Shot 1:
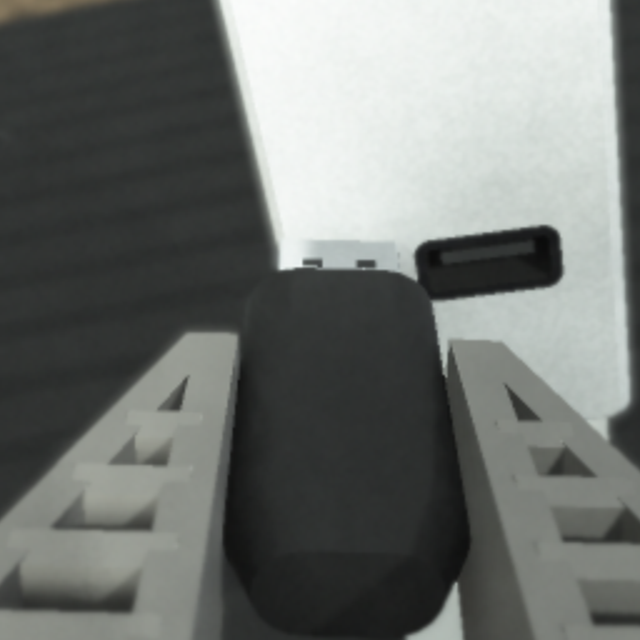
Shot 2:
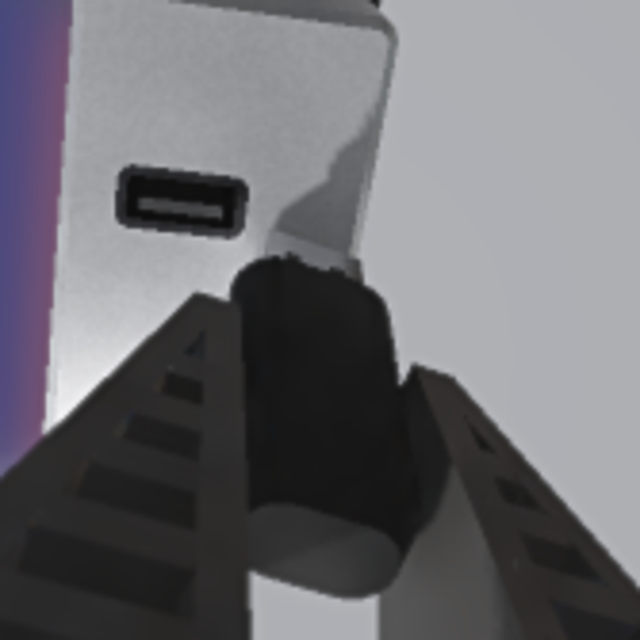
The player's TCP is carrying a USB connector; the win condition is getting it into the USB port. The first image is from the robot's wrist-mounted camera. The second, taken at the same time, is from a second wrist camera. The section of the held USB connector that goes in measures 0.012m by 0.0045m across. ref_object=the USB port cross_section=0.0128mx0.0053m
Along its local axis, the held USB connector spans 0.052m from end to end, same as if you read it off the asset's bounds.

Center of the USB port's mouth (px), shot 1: [488, 264]
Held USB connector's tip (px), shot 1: [337, 258]
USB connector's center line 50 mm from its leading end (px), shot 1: [347, 573]
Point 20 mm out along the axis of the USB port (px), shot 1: [502, 379]
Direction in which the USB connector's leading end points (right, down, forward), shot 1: [0.01, -0.50, 0.86]
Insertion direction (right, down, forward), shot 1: [0.06, -0.59, 0.81]
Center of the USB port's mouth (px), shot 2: [181, 202]
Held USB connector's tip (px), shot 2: [307, 259]
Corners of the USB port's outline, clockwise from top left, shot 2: [128, 173], [239, 187], [233, 230], [123, 217]
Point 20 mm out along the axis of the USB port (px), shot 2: [180, 264]
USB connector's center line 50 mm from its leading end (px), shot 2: [316, 533]
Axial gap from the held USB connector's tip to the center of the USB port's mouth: 2.2 mm
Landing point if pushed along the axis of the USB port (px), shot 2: [305, 252]
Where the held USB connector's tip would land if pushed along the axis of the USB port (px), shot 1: [338, 247]
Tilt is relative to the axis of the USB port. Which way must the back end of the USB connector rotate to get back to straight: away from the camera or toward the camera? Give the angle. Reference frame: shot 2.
Toward the camera, 4°
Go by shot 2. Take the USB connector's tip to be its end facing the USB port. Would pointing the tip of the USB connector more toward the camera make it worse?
Yes
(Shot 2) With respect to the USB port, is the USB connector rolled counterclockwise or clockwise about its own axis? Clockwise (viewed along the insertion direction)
Clockwise
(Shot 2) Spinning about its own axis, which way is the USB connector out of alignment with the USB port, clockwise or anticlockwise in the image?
It's out clockwise.
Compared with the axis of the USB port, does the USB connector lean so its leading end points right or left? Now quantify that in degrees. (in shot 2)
Right, 5 deg
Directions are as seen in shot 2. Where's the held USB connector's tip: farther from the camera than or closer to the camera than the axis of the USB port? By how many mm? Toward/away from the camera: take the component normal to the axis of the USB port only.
Farther, 8.1 mm
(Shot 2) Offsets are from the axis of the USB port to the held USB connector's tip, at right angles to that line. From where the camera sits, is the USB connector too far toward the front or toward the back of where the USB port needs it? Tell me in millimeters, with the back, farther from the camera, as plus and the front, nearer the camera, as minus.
+8.1 mm
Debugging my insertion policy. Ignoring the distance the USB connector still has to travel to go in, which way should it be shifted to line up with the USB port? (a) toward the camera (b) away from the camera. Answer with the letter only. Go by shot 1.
b
